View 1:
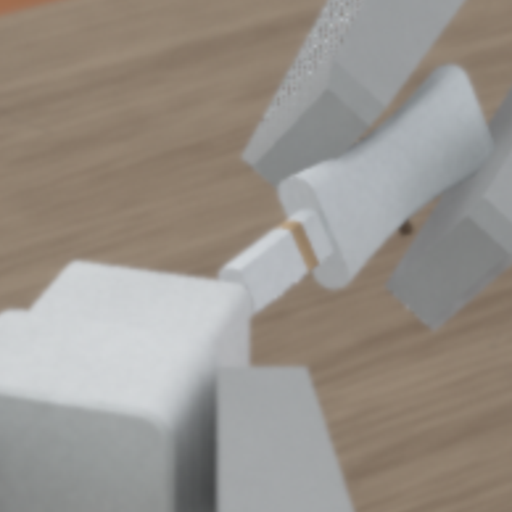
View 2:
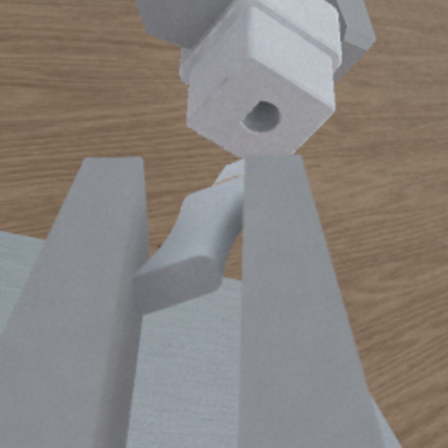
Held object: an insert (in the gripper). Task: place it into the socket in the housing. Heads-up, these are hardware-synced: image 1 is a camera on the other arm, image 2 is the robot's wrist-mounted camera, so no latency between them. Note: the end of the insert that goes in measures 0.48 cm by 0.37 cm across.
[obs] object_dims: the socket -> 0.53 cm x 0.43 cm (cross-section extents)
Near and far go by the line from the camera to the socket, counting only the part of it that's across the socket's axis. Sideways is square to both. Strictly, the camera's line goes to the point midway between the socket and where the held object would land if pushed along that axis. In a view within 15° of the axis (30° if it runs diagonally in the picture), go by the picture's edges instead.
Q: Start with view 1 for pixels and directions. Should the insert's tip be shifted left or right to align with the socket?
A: left
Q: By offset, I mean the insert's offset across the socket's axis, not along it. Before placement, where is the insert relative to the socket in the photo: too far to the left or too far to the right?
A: It's too far to the right.
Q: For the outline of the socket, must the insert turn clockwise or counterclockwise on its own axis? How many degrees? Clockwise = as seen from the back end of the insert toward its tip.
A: 26° counterclockwise
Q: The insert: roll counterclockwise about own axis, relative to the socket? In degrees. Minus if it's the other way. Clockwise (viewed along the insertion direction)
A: -26
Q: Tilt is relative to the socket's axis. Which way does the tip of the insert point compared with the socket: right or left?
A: Left
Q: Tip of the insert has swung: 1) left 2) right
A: 1
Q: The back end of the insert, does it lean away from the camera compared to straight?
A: No
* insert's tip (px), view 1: (238, 291)
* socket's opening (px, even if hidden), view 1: (159, 356)
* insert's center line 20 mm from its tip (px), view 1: (371, 189)
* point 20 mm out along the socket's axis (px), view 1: (232, 254)
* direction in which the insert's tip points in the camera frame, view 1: [-0.61, 0.50, -0.61]
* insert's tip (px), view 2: (244, 169)
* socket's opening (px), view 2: (260, 117)
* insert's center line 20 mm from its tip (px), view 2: (207, 227)
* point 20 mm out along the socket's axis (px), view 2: (260, 213)
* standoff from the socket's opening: 13 mm
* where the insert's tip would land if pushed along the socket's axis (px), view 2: (245, 108)
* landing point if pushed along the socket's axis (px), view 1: (190, 361)
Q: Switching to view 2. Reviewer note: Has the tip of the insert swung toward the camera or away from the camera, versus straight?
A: The tip has swung 19° away from the camera.
